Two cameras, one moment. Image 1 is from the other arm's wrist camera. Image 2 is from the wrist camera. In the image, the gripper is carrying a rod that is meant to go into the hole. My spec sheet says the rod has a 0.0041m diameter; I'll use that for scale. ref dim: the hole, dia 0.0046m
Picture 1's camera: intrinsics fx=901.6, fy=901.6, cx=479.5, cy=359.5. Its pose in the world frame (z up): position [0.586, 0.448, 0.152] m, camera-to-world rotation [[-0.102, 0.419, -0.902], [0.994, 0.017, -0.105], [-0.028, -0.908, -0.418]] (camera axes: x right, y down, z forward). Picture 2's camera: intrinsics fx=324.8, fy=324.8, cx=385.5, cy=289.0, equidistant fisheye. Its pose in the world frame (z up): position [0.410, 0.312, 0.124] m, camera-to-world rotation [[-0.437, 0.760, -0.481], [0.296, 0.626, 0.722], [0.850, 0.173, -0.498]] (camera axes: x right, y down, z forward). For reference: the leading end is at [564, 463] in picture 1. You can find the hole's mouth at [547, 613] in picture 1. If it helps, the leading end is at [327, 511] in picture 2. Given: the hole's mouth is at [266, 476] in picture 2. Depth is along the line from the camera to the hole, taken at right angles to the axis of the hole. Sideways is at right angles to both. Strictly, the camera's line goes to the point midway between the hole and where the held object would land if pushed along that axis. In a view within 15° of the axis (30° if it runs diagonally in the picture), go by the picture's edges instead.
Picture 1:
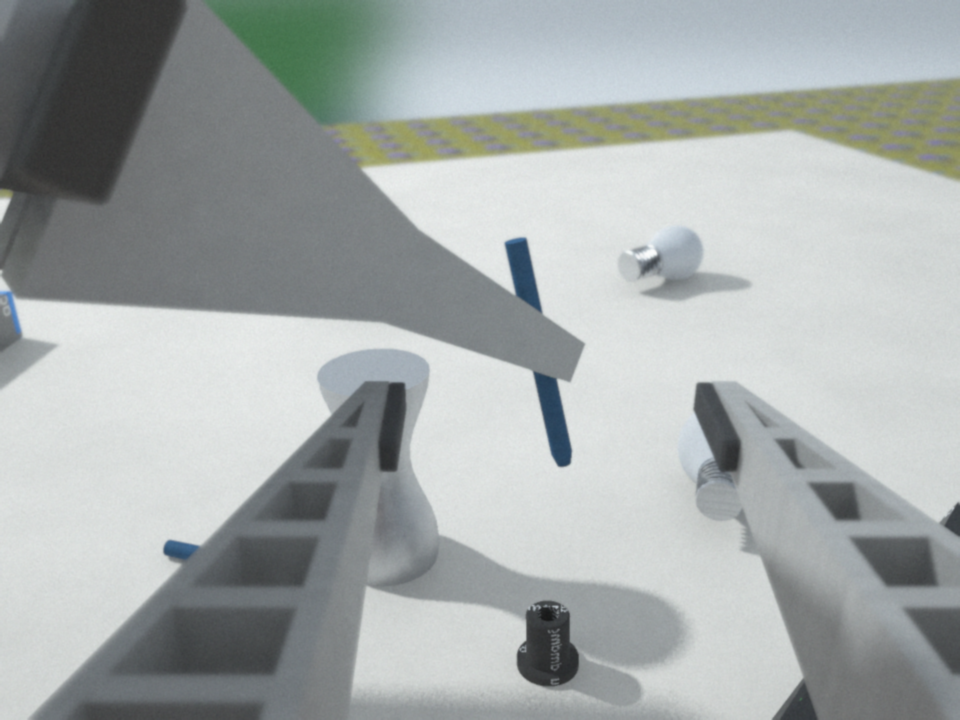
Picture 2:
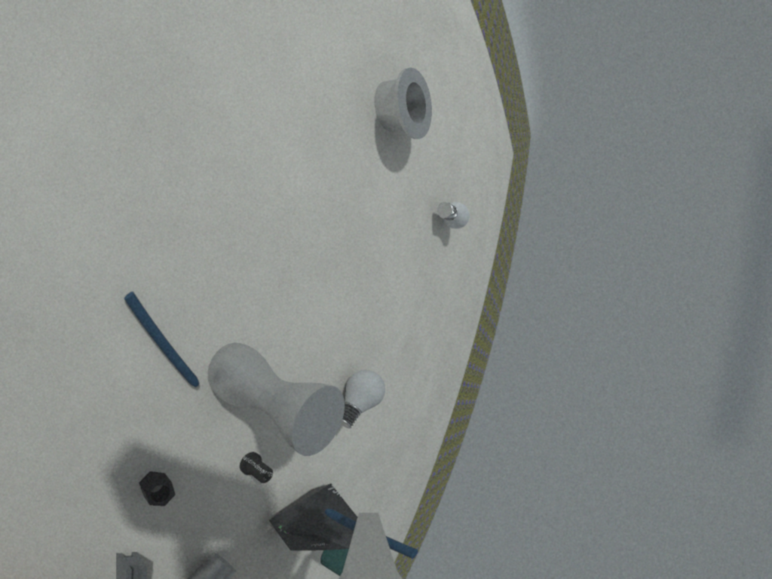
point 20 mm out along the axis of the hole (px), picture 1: [548, 532]
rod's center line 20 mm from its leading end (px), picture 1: [543, 367]
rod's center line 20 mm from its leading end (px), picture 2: [362, 530]
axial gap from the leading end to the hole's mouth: 34.6 mm
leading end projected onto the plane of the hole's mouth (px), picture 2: [272, 474]
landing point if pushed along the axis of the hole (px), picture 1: [562, 608]
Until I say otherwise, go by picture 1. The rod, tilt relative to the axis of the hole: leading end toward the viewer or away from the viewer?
toward
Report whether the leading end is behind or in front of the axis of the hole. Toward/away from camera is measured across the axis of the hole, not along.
behind
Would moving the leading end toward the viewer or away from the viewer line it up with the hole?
toward
